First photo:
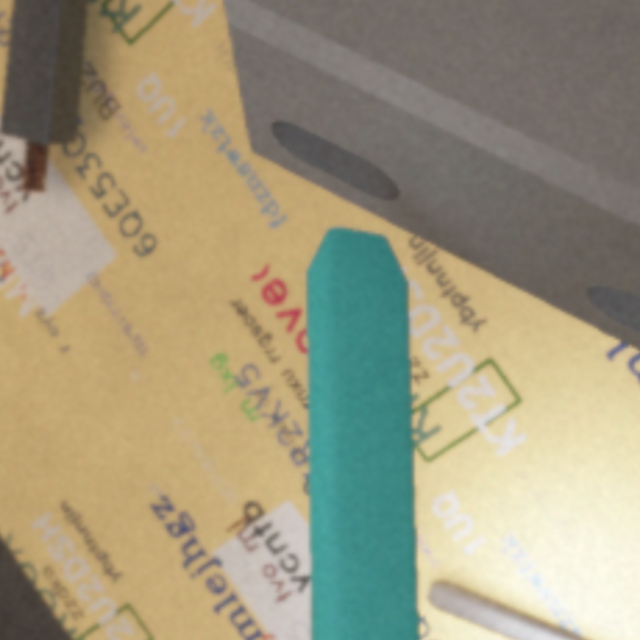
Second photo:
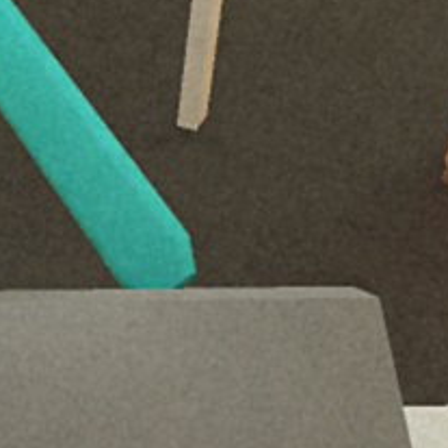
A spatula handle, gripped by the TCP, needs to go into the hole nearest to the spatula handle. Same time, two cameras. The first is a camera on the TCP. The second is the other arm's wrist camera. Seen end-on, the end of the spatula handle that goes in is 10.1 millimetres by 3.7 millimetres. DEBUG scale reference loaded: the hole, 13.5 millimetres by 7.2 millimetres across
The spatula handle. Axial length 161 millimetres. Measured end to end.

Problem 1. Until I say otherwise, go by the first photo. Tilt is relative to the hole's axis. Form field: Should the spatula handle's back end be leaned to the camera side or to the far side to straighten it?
The back end should be leaned 5.4° to the far side.
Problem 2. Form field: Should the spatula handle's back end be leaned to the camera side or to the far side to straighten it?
The back end should be leaned 5.4° to the far side.
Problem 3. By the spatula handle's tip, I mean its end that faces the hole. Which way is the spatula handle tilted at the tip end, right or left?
Left
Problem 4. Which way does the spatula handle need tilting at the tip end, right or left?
Right
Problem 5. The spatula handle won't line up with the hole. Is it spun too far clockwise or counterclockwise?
It's spun 32.1° too far clockwise.
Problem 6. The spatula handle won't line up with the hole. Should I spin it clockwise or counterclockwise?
Spin it 32.1° counterclockwise.
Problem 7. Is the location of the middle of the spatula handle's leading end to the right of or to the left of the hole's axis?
Right
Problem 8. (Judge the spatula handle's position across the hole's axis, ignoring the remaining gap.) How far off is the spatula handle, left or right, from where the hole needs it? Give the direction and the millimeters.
5.2 mm right
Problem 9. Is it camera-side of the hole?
Yes.
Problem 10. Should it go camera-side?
No.
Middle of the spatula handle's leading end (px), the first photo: (356, 234)
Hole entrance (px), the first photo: (334, 161)
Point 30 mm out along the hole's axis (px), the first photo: (164, 440)
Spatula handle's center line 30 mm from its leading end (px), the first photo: (364, 571)
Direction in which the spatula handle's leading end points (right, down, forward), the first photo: [-0.01, -0.97, 0.23]
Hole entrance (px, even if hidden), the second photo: (227, 337)
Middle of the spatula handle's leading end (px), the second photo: (175, 289)
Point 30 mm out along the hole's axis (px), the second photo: (197, 105)
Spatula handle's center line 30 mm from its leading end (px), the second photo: (39, 100)
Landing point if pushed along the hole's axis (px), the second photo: (180, 336)
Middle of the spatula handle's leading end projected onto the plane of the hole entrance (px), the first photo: (386, 185)
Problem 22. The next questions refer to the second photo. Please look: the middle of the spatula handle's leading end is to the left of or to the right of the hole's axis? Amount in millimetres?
Left, 5.2 mm
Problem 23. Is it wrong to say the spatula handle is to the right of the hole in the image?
Yes
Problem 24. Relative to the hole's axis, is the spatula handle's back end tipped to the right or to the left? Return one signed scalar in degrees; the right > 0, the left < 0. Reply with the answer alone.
-30.2
